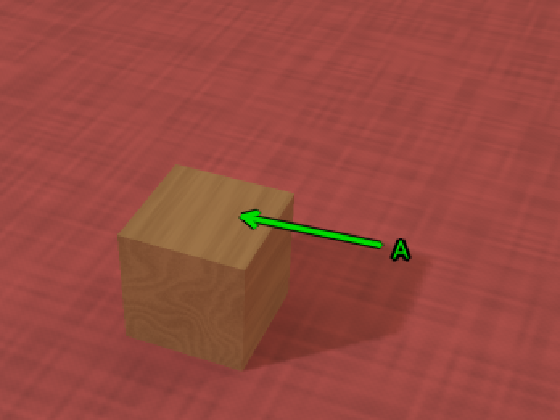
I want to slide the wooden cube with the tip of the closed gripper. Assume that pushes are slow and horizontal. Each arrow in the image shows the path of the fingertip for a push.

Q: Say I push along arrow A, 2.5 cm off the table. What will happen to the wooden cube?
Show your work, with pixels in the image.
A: The push goes from (379, 244) to (243, 216).
In the image, it goes mostly left.
The center of mass is at (208, 266). Projected to the push's height, it's at (208, 234).
The push's line passes above the center of mass.
Pushing left, above the center of mass, turns it counterclockwise.
Answer: It slides, and turns counterclockwise by about 25° (seen from above).
